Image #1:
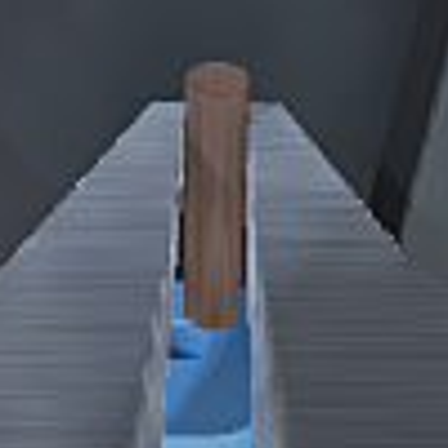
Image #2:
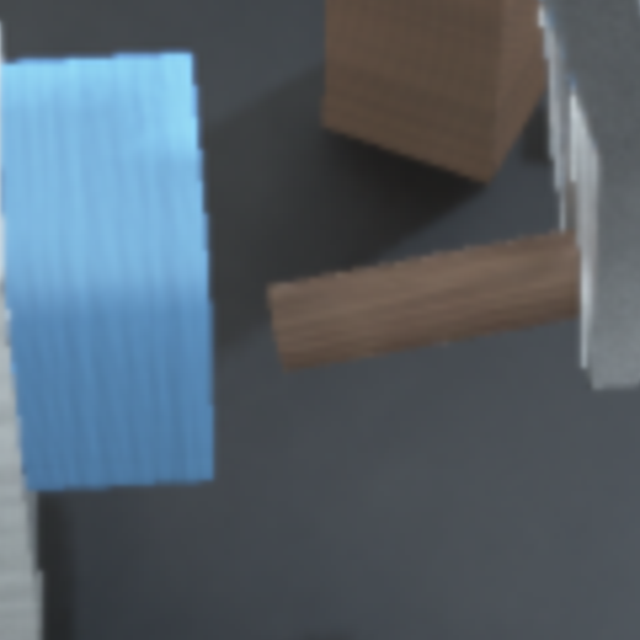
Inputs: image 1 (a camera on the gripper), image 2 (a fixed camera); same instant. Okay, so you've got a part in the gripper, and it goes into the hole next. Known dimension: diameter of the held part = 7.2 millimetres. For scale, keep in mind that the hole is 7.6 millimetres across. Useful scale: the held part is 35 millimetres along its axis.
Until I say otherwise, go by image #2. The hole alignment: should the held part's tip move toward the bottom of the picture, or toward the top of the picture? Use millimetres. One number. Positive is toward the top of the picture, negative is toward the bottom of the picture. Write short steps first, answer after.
Tip at (278, 329), hole at (204, 316)
Gap along the axis ≈ 5.9 mm
Pushed straight in, it lands at (206, 333)
Its miss has a component of 17.3 px toward the bottom of the picture
Scale that way ≈ 12.08 px/mm
Offset = 17.3 / 12.08 = 1.4 mm
So: 1.4
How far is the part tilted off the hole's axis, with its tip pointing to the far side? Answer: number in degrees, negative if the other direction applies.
8
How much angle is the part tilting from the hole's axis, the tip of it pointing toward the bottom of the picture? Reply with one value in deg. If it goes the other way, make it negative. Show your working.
Tip at (278, 329)
20 mm back along its center line: (518, 284)
If it were straight, that would be at (519, 315)
The difference has a component of 30.8 px toward the top of the picture
At about 12.22 px/mm, that's 30.8 / 12.22 = 2.5 mm
Its rear end leans asin(2.5 / 20) = 7° that way, so its tip points toward the bottom of the picture
So: 7
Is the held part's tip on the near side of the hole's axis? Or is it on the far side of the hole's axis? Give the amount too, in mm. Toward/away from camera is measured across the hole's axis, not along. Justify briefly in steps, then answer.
Image #2: tip at (278, 329), hole at (204, 316)
Image #1: tip at (211, 308), hole at (184, 339)
Let g be the gap along the axis, d the offset away from image #2's camera, and s the offset downward in image #2
s ≈ 1.4 mm
In image #2 it looks 6.0 mm out along the axis: 1.0 g - 0.03 d = 6.0
In image #1 it looks 3.4 mm across the axis (right is positive): -0.62 d + 0.79 s = 3.4
Solving: g = 5.9 mm, d = -3.7 mm
So: Near side, 3.7 mm
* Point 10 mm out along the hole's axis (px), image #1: (185, 272)
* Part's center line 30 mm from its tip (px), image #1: (216, 117)
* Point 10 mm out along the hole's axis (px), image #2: (323, 309)
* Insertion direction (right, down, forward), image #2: [-1.00, 0.06, -0.02]
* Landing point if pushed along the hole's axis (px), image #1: (210, 348)
